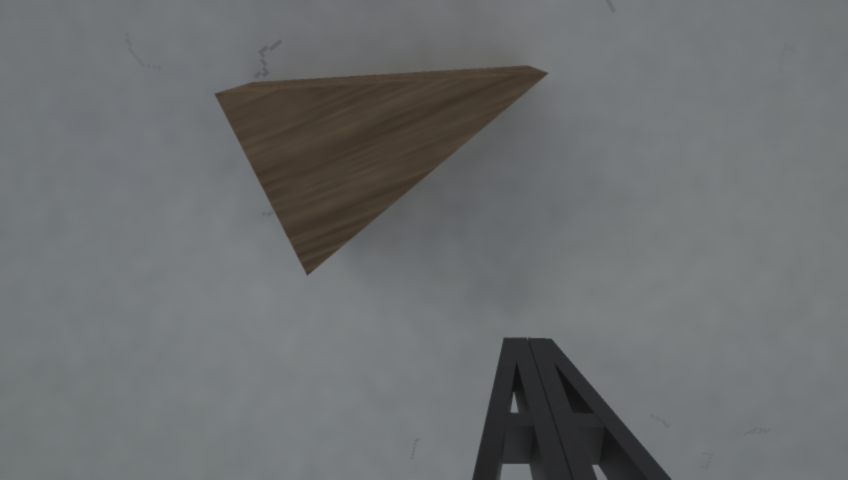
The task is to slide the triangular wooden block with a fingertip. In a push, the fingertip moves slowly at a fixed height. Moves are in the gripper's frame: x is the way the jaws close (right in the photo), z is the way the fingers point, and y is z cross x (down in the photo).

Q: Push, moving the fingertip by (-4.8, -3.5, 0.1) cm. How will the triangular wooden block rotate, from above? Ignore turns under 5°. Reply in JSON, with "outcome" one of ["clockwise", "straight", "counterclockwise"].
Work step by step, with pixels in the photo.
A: The push goes from (526, 351) to (248, 159).
In the photo, it goes mostly left.
The center of mass is at (361, 140).
The push's line passes below the center of mass.
Pushing left, below the center of mass, turns it clockwise.
Answer: {"outcome": "clockwise"}
